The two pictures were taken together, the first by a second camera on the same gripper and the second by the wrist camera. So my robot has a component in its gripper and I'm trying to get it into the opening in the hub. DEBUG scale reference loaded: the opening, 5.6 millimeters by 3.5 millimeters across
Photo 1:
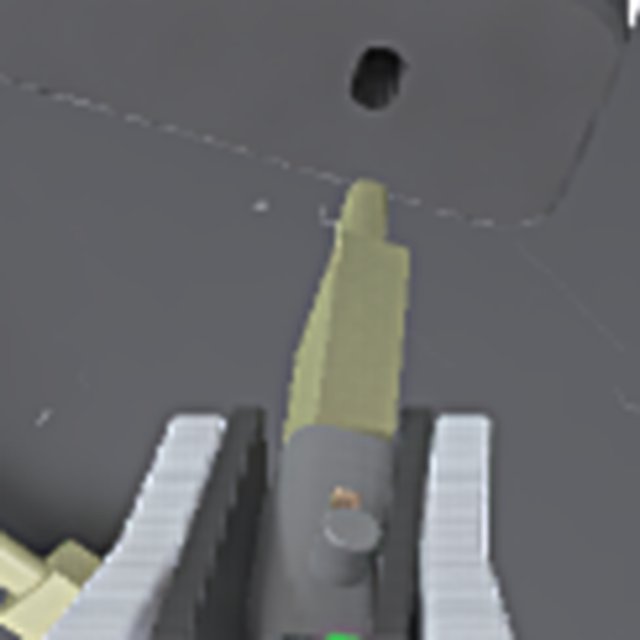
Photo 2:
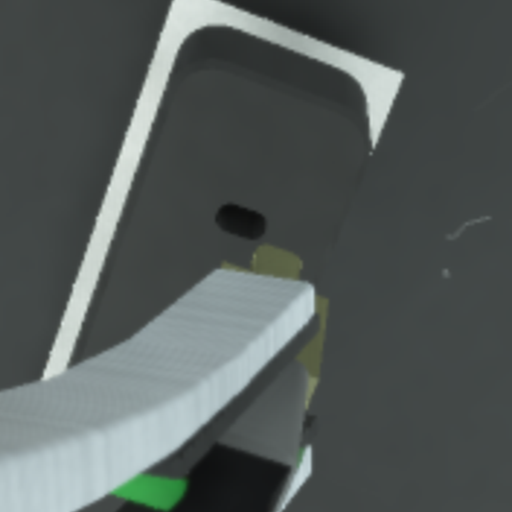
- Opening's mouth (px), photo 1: [377, 78]
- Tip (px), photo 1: [364, 208]
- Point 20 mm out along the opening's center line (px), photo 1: [345, 250]
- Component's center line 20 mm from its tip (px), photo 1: [342, 387]
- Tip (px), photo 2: [277, 260]
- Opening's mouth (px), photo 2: [241, 221]
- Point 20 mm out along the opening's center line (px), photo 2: [234, 298]
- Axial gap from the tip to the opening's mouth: 10 mm
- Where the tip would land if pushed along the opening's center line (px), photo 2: [278, 223]
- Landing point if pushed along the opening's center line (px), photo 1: [379, 123]
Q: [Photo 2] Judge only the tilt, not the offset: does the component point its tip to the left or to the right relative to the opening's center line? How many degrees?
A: 3.8° right
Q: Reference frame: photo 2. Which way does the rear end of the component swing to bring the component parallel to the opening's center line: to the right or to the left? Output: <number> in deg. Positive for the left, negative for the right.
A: -3.8
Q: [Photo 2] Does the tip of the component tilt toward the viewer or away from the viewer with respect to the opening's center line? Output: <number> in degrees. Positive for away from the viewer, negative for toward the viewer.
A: 2.4
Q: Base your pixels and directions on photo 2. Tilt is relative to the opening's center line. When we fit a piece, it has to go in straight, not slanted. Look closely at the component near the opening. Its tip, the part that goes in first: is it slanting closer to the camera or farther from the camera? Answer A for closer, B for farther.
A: B
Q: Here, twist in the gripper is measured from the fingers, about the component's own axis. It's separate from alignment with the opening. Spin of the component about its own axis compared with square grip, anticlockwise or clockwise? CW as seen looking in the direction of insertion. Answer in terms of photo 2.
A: Clockwise
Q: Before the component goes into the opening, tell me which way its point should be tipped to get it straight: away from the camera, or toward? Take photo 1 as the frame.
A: Toward
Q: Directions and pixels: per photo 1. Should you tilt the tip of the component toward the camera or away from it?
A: toward
